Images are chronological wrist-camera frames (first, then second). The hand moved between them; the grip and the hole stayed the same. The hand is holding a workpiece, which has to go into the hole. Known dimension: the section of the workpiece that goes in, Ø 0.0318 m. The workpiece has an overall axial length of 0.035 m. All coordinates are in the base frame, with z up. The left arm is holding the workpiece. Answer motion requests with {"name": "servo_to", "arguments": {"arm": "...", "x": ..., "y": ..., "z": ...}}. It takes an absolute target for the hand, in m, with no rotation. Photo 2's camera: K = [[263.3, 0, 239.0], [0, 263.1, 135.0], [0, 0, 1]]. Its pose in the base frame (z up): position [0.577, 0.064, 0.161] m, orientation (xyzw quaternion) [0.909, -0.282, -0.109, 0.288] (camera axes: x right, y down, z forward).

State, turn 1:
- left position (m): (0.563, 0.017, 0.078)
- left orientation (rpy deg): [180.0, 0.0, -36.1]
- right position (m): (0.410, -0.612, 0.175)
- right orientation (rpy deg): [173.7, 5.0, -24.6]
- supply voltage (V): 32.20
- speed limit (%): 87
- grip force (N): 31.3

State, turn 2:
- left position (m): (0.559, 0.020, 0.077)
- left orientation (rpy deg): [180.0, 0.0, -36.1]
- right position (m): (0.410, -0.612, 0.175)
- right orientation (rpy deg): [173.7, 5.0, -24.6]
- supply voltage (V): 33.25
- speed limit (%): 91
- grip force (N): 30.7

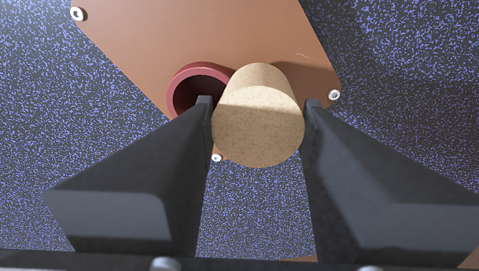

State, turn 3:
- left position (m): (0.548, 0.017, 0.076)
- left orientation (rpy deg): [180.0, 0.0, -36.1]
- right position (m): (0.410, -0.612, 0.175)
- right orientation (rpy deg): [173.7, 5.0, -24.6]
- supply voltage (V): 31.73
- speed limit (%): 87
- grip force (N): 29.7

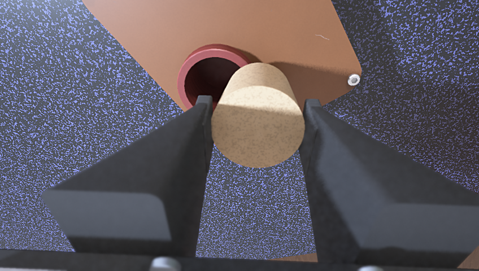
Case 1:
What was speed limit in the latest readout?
87%
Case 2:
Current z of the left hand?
0.076 m
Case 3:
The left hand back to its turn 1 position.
{"name": "servo_to", "arguments": {"arm": "left", "x": 0.563, "y": 0.017, "z": 0.078}}
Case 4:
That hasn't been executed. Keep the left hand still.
{"name": "servo_to", "arguments": {"arm": "left", "x": 0.548, "y": 0.017, "z": 0.076}}
